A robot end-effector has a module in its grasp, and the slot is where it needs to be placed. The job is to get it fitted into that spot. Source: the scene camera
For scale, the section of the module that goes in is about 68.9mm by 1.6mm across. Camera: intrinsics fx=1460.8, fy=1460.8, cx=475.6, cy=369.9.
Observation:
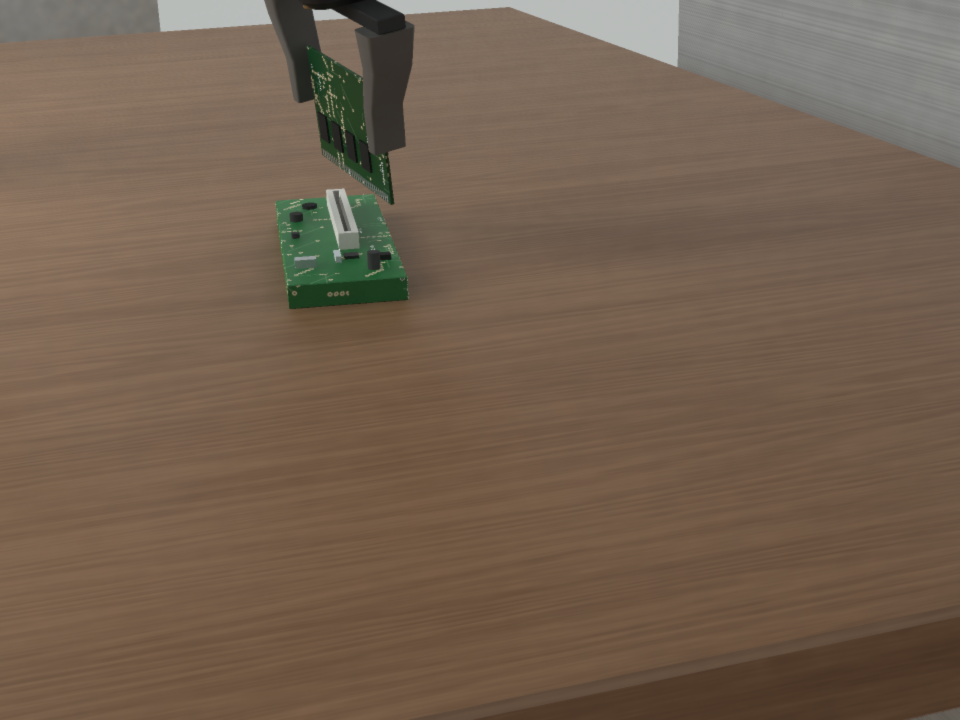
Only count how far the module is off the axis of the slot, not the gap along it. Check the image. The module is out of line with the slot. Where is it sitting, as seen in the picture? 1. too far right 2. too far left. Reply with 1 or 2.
1
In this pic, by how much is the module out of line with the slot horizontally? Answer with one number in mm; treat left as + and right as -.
-7.6 mm
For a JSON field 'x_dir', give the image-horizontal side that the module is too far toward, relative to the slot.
right
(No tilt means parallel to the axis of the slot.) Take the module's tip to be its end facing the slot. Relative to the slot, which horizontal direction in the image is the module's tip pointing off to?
Right
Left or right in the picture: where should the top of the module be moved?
Right
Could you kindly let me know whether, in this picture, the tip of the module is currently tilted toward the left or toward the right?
The tip is tilted toward the right.
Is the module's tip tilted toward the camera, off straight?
No.
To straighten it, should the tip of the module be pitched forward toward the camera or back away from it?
The tip should be pitched forward toward the camera.
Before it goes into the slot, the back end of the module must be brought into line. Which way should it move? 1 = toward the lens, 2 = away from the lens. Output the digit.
2
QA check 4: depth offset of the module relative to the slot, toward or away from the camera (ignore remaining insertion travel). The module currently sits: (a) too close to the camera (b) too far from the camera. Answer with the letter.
b
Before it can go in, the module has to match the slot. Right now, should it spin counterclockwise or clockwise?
clockwise
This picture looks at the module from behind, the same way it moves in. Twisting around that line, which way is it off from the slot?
Counterclockwise.
